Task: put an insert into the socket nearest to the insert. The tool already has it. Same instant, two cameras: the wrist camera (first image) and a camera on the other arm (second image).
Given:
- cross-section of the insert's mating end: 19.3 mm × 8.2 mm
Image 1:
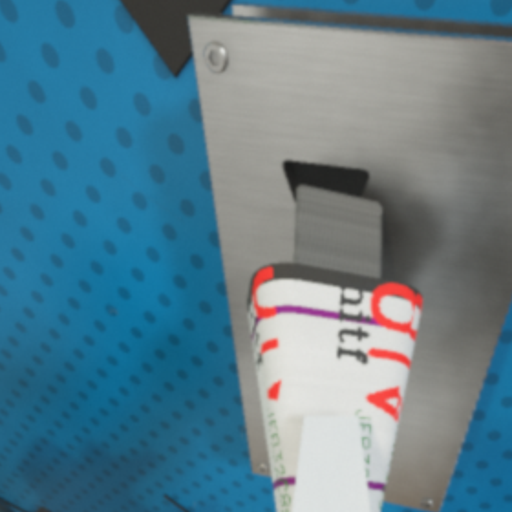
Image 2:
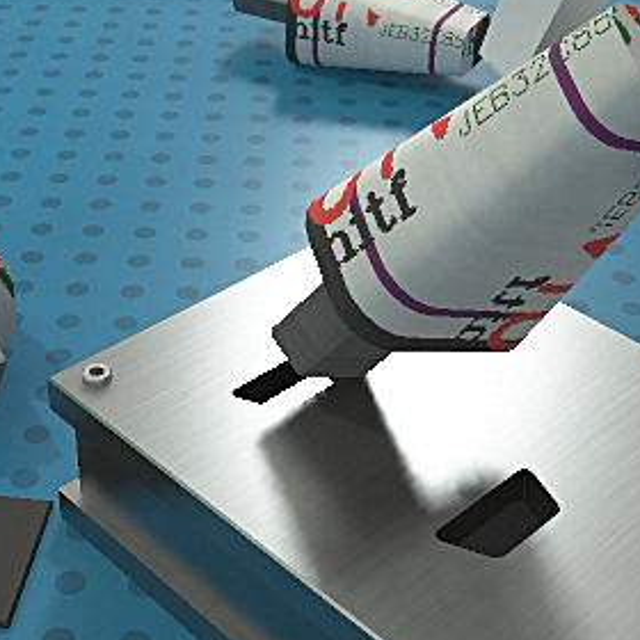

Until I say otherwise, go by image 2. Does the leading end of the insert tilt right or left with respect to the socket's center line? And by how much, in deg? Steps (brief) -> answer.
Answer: Leading end at [324, 354]
50 mm back along its center line: [549, 164]
If it were straight, that would be at [341, 49]
The difference has a component of 210.4 px right
At about 7.81 px/mm, that's 210.4 / 7.81 = 26.9 mm
Its back end leans asin(26.9 / 50) = 33° that way, so its leading end points left
Final answer: left, 33°
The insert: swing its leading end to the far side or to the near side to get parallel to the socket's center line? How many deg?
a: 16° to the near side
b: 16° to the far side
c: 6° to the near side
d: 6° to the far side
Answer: a
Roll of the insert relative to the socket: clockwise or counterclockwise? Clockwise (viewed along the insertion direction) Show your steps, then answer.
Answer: Across its leading end, its midline runs from [316, 332] to [332, 377]
Matched to the socket, that would run from [310, 332] to [337, 375]
So it's rolled about 18° clockwise
Final answer: clockwise
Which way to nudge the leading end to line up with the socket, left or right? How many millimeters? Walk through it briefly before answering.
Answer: Leading end at [324, 354], socket at [296, 378]
Gap along the axis ≈ 4.0 mm
Pushed straight in, it lands at [323, 374]
Its miss has a component of 26.0 px right
Scale that way ≈ 6.49 px/mm
Offset = 26.0 / 6.49 = 4.0 mm
Final answer: left, 4.0 mm
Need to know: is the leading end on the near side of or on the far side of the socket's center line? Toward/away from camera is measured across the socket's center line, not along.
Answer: far side
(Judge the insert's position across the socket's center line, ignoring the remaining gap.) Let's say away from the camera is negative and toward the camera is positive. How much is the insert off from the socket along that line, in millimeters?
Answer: -1.3 mm
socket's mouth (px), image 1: [324, 188]
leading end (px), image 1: [335, 206]
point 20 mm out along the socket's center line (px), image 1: [299, 220]
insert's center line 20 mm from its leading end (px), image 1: [333, 290]
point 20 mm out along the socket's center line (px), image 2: [301, 270]
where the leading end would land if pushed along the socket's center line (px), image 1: [340, 200]
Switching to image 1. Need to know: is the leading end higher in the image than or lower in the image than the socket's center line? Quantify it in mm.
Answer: lower, 2.2 mm
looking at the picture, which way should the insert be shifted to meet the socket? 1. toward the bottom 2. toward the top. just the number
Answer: 2
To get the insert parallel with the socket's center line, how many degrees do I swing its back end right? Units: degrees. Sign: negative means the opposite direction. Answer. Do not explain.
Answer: -11
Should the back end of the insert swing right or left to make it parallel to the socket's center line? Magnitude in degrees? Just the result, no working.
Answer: left, 11°
